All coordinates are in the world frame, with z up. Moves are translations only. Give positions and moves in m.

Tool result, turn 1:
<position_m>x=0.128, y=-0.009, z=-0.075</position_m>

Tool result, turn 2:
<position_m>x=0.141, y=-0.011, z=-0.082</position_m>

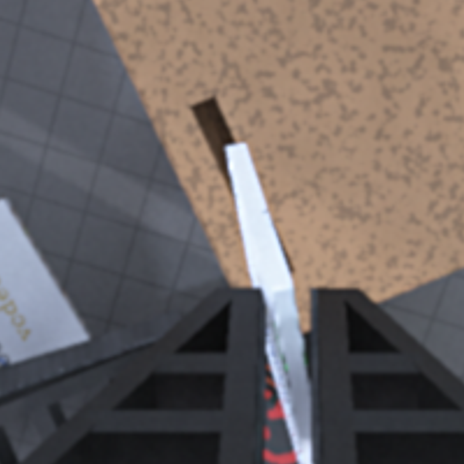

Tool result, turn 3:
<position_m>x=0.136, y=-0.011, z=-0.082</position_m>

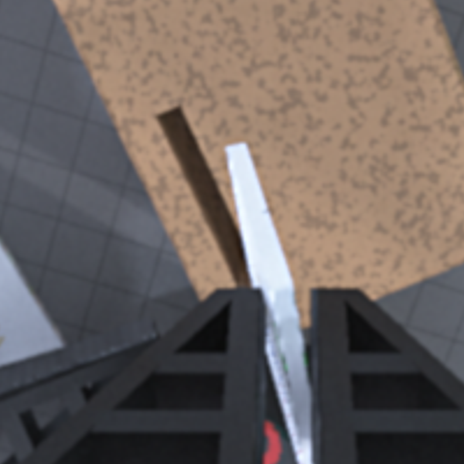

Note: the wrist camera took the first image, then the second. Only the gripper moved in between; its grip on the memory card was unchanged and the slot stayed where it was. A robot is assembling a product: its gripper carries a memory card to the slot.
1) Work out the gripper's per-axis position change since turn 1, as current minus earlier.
x=0.008, y=-0.002, z=-0.007
